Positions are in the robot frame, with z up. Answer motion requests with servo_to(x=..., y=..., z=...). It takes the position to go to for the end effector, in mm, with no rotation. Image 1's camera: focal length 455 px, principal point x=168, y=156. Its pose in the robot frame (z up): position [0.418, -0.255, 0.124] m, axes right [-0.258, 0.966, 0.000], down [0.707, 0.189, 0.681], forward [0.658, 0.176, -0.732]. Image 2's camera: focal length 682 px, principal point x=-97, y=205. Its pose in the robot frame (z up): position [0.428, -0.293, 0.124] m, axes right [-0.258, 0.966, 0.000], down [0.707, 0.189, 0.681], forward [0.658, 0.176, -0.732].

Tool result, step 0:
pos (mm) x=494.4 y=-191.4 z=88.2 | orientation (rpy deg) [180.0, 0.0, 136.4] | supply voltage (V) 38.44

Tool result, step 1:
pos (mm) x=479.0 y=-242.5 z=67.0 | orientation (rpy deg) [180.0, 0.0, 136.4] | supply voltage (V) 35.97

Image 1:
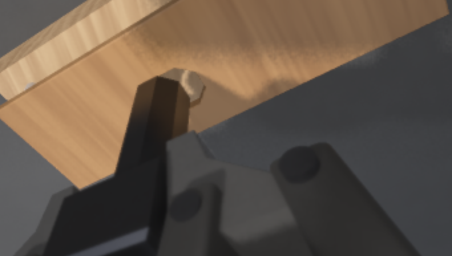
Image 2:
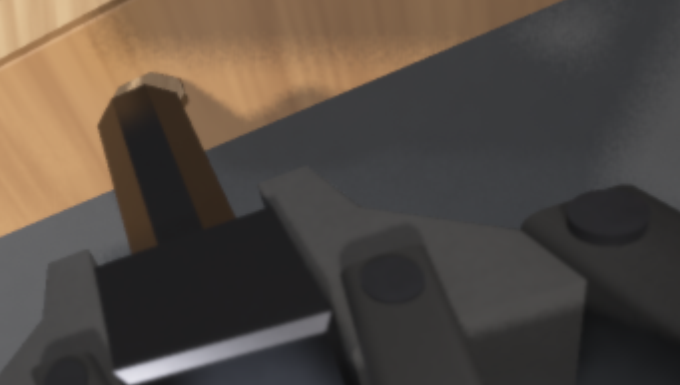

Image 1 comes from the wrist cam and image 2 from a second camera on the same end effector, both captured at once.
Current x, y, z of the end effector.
x=479.0 y=-242.5 z=67.0
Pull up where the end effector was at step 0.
x=494.4 y=-191.4 z=88.2
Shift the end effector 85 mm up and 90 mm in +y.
servo_to(x=479.0, y=-152.5, z=152.0)
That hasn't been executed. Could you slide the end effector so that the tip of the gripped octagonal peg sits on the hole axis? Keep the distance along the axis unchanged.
servo_to(x=481.5, y=-237.5, z=67.0)
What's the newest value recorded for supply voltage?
35.97 V
